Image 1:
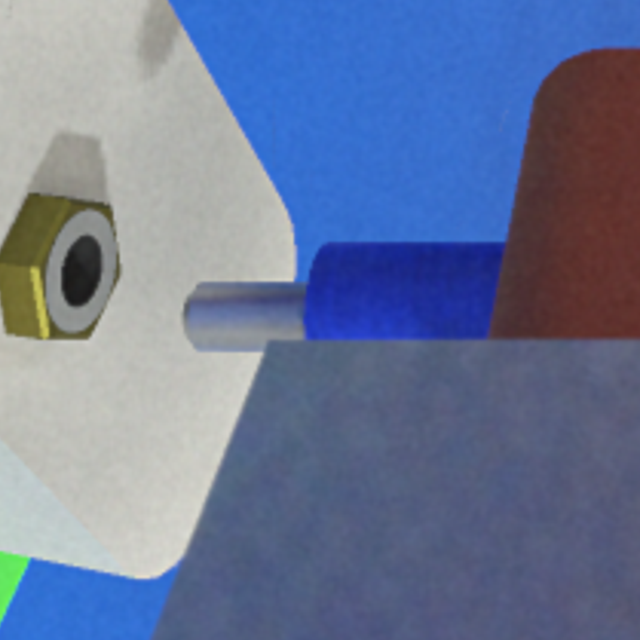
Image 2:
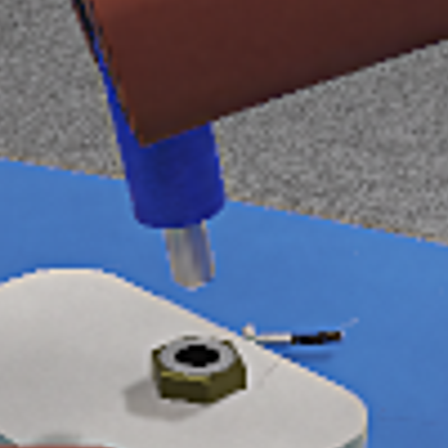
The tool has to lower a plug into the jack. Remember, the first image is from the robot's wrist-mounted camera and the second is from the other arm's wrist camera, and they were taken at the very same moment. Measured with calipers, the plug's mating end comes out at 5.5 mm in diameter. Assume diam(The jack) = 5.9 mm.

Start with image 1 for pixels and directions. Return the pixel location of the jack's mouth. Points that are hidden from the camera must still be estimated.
(81, 271)

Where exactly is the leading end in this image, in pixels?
(191, 317)

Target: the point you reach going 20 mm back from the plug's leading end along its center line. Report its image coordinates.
(441, 317)

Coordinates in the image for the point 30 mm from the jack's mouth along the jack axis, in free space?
(431, 325)

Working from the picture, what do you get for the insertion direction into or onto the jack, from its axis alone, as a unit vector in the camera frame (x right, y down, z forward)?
[-0.96, -0.11, 0.26]

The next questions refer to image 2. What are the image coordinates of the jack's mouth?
(197, 356)

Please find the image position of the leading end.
(195, 280)

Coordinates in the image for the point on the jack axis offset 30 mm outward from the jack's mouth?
(195, 137)

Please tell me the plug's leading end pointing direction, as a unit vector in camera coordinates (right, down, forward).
[0.22, 0.73, 0.64]

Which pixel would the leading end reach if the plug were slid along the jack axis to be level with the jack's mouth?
(195, 347)

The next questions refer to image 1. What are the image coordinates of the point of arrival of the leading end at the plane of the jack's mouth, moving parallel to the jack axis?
(83, 299)

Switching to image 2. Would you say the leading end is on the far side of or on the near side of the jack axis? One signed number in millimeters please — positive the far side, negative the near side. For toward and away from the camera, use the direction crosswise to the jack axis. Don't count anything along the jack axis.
2.4

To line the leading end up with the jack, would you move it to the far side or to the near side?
Near side

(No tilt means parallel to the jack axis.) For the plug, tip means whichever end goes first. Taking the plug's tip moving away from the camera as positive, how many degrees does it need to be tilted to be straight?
-5.6°

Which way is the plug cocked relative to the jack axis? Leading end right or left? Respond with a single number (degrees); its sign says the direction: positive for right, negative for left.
9.3

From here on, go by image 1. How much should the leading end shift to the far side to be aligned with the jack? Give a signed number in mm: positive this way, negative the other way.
-1.0

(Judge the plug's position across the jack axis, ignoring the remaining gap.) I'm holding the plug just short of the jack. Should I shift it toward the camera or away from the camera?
I should shift it toward the camera.
